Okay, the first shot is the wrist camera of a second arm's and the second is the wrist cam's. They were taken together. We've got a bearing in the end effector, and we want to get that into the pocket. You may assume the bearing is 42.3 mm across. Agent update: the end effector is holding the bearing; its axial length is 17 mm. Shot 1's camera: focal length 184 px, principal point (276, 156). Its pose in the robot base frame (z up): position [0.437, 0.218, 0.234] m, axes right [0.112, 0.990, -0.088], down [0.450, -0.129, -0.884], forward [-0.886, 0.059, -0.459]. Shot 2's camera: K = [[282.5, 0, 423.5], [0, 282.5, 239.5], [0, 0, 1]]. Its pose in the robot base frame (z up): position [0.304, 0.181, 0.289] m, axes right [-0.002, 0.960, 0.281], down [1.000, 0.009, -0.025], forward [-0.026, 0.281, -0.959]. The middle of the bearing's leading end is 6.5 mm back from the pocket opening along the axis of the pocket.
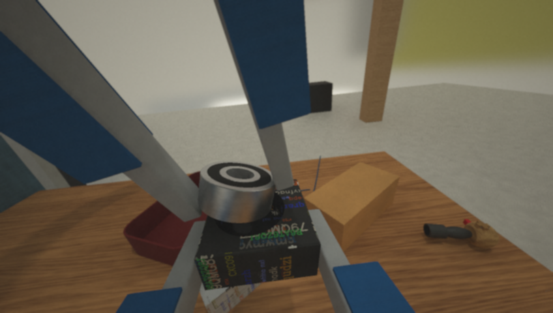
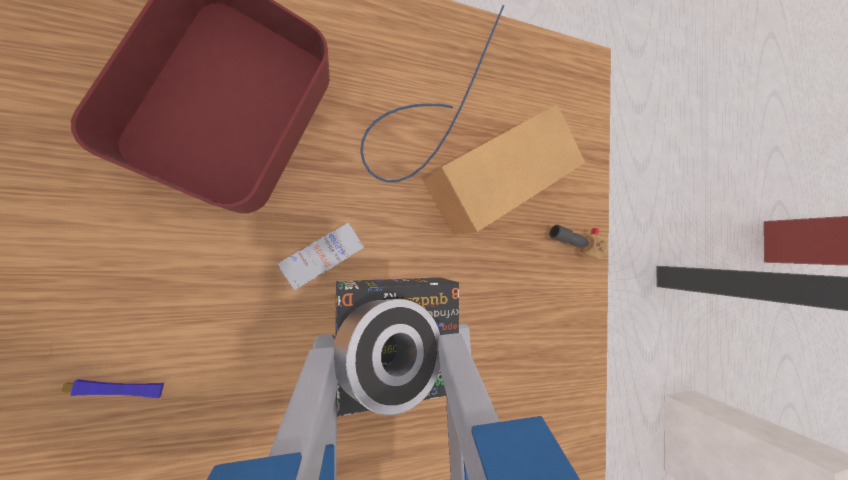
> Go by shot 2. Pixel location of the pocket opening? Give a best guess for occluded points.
(393, 341)

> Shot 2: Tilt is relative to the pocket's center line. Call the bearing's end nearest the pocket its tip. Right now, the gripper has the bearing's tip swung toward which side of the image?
Left

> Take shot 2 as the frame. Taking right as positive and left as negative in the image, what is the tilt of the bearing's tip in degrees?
-14°

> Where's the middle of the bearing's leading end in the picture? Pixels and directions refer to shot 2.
(380, 349)

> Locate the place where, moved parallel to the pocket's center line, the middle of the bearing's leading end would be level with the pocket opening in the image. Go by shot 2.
(377, 344)

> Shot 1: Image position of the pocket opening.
(249, 207)

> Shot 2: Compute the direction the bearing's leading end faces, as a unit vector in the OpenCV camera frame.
[-0.55, 0.20, 0.81]

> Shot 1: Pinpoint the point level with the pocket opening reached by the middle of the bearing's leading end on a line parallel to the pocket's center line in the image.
(237, 208)

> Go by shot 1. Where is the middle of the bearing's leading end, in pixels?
(236, 200)

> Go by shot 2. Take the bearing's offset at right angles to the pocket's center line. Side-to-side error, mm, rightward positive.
-7.4 mm

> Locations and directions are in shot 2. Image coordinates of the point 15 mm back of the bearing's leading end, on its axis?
(396, 353)

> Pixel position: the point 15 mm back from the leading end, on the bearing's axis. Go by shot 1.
(239, 177)

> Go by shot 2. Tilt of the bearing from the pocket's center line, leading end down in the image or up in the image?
down

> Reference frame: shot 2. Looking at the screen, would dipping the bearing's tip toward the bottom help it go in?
No

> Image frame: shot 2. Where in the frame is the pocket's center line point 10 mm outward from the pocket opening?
(398, 349)
